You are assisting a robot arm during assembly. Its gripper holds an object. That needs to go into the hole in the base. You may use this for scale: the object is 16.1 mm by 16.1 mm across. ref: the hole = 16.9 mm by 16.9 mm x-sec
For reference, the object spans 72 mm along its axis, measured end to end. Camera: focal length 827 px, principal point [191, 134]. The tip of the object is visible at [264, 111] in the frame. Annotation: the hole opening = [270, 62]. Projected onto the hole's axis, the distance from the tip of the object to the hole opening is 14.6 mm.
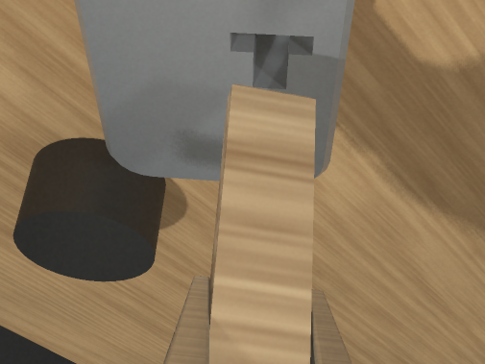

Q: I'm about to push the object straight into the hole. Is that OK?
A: Not yet. Swing the object's tail end 2.3° nearer to the camera, pivoting on its tip. Roll it 12.2° anticlockwise, as seen from its tail end. Move the object 2.0 mm further from the camera. Then slide it straight in.
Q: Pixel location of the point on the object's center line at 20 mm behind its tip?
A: [258, 199]
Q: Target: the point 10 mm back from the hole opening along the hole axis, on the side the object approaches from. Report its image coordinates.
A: [267, 99]
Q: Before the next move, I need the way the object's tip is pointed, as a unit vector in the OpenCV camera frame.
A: [0.10, -0.82, 0.56]
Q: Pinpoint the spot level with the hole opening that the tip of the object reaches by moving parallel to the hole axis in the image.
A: [268, 55]
